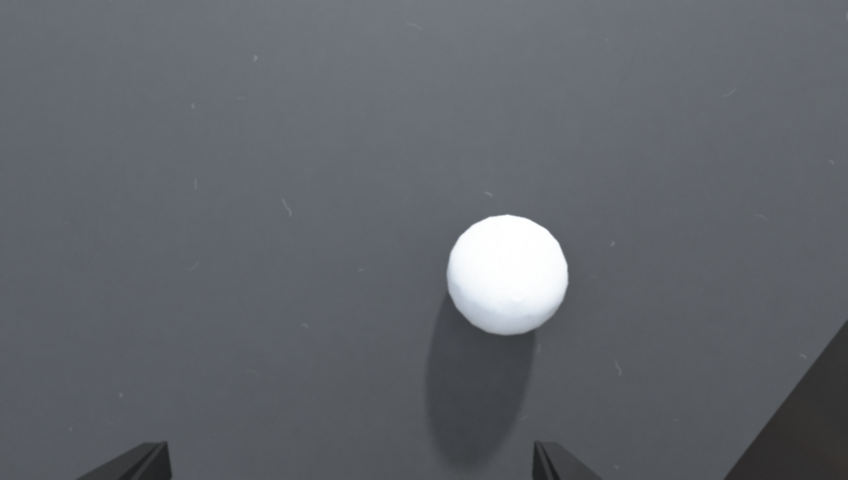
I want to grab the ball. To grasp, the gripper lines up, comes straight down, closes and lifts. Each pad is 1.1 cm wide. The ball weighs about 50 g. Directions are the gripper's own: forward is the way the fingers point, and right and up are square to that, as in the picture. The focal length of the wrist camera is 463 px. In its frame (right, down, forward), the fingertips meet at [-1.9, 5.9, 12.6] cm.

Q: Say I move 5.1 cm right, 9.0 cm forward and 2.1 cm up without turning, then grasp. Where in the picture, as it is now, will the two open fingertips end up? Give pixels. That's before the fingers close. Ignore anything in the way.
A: [384, 279] and [601, 279]

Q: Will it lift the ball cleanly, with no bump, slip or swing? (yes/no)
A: yes

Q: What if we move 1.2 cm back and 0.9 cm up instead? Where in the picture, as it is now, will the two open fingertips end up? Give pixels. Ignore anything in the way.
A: [140, 459] and [547, 459]

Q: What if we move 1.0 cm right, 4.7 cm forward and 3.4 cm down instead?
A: [272, 448] and [525, 448]

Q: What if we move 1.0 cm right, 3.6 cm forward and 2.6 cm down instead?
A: [260, 450] and [533, 450]

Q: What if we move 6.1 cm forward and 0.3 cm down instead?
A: [251, 359] and [496, 359]

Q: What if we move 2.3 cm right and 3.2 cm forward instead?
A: [288, 392] and [577, 392]
